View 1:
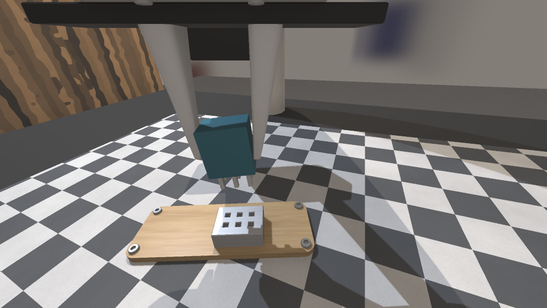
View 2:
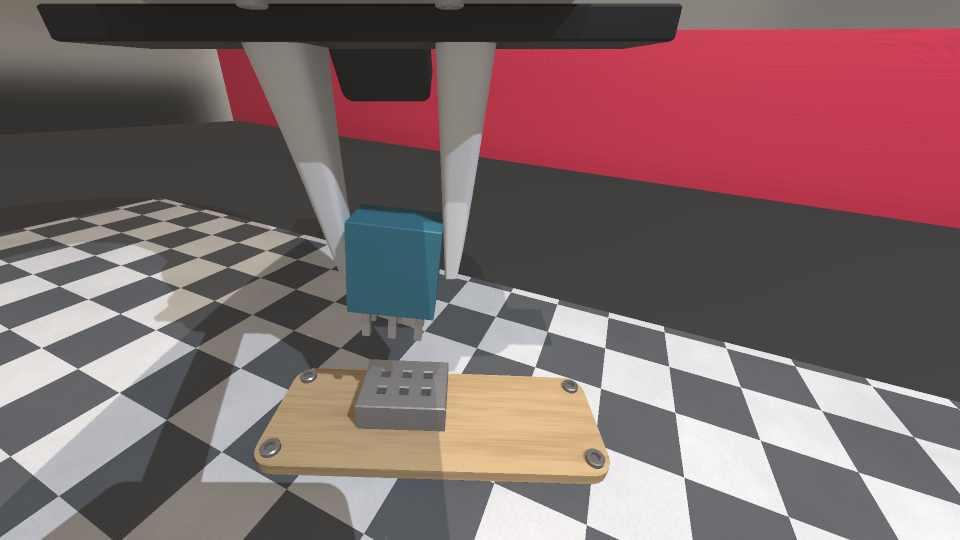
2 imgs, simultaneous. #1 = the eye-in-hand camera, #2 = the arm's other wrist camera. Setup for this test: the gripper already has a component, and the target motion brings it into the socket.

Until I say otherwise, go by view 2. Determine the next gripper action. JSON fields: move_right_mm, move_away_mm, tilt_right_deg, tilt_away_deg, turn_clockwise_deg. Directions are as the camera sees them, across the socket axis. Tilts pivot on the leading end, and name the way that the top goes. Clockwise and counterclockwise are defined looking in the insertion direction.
{"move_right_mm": 2.8, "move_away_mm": 3.1, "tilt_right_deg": -4, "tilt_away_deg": -1, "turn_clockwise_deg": 0}
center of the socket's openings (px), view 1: (239, 219)
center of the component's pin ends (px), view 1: (237, 181)
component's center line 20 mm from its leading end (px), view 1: (230, 153)
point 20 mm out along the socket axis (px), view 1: (235, 195)
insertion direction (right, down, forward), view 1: [0.05, 0.86, 0.50]
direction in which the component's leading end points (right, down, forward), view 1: [0.12, 0.84, 0.52]
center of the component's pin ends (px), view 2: (394, 328)
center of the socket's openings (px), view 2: (405, 382)
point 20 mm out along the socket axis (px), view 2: (403, 339)
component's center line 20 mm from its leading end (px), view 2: (396, 274)
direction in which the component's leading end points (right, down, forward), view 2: [-0.12, 0.89, 0.44]
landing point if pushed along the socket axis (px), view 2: (397, 389)
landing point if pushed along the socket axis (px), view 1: (242, 214)
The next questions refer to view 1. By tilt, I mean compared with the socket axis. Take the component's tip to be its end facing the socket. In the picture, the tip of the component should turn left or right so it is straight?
left
